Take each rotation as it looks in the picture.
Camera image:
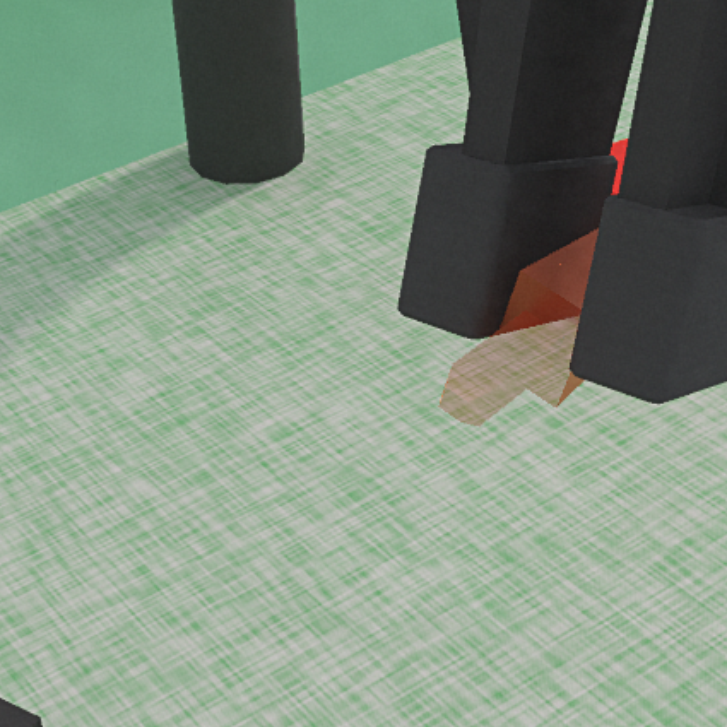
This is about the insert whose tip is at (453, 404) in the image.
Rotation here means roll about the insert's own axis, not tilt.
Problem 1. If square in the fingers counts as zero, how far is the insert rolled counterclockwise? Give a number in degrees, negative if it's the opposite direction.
-17
